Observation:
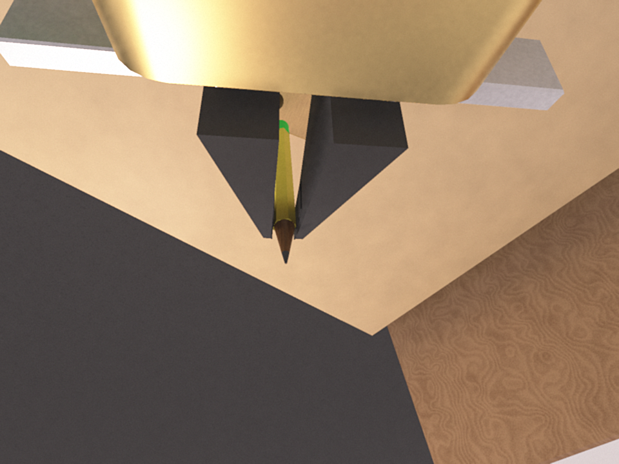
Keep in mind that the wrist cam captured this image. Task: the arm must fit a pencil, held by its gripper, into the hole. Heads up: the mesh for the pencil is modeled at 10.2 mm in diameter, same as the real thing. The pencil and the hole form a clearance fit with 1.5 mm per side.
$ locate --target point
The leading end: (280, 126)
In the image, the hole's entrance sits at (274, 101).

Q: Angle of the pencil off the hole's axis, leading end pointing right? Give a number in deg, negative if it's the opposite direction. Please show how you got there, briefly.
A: Leading end at (280, 126)
50 mm back along its center line: (282, 169)
If it were straight, that would be at (281, 169)
The difference has a component of 0.6 px right
At about 1.94 px/mm, that's 0.6 / 1.94 = 0.3 mm
Its back end leans asin(0.3 / 50) = 0° that way
So: 0

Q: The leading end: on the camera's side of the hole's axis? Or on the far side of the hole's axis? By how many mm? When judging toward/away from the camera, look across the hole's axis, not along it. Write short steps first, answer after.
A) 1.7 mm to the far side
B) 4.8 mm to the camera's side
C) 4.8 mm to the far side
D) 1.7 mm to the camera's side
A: Leading end at (280, 126), hole at (274, 101)
Gap along the axis ≈ 29.2 mm
Pushed straight in, it lands at (280, 108)
Its miss has a component of 6.9 px away from the camera
Scale that way ≈ 1.45 px/mm
Offset = 6.9 / 1.45 = 4.8 mm
So: C
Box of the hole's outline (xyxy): [264, 91, 283, 110]
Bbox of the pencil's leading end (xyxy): [274, 120, 287, 132]
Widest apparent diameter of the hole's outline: 20 px
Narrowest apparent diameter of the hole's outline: 19 px
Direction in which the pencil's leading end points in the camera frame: [-0.08, -0.67, 0.74]
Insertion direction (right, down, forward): [-0.07, -0.67, 0.74]
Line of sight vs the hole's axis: 21 deg
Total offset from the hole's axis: 6.3 mm
